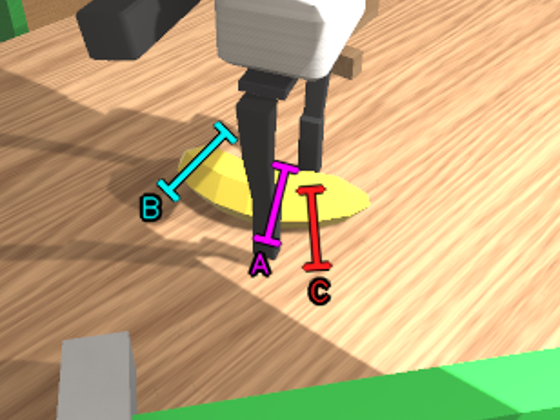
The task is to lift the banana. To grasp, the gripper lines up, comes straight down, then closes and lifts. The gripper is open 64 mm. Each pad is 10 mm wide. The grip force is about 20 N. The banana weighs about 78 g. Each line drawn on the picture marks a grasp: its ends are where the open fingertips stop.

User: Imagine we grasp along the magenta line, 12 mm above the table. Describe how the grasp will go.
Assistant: It's held firmly, and lifts cleanly.
